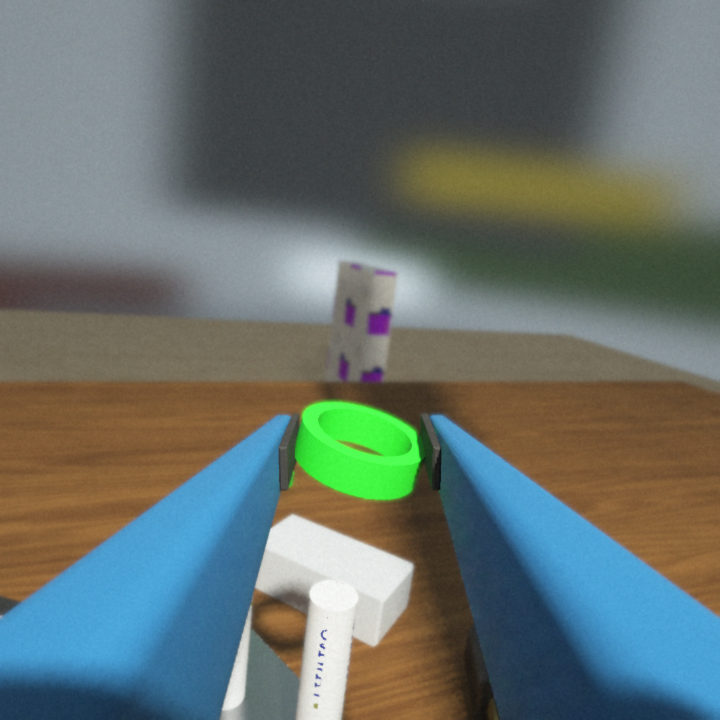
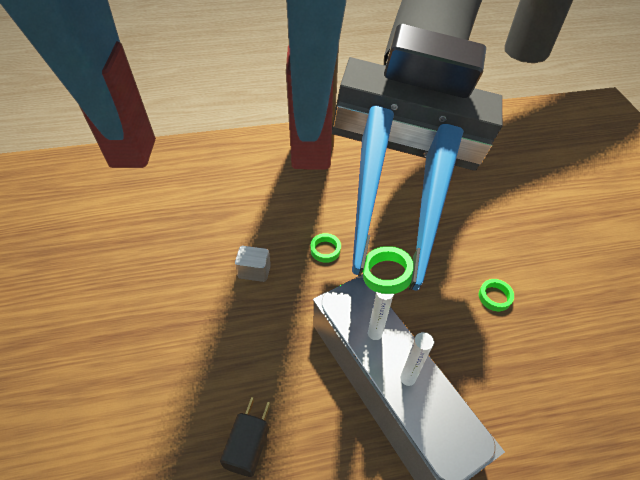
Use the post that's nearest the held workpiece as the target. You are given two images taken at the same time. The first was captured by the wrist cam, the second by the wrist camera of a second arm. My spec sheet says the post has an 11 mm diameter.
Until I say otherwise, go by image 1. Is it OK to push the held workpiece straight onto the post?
No. Tilt the held workpiece's back end 9.4 deg left and 3.3 deg away from the camera, pivoting on its leading end. Shift the held workpiece 6.9 mm toward the camera. Then push it straight on.
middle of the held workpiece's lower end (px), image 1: (354, 463)
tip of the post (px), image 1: (333, 595)
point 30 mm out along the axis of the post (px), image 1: (349, 473)
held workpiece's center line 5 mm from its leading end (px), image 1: (361, 444)
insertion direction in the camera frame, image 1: [-0.12, 0.97, 0.23]
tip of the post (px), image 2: (385, 291)
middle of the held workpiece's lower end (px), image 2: (387, 274)
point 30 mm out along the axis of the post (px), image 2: (391, 265)
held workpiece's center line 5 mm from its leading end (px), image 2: (387, 269)
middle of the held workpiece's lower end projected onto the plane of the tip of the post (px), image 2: (381, 300)
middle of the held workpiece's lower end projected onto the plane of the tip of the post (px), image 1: (340, 577)
